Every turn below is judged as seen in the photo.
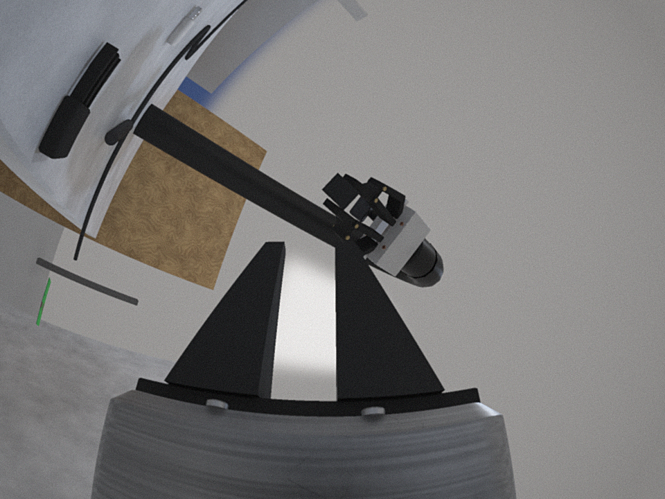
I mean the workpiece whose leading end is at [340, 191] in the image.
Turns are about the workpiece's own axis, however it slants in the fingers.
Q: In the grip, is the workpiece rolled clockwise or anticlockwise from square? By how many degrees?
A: 6 degrees clockwise
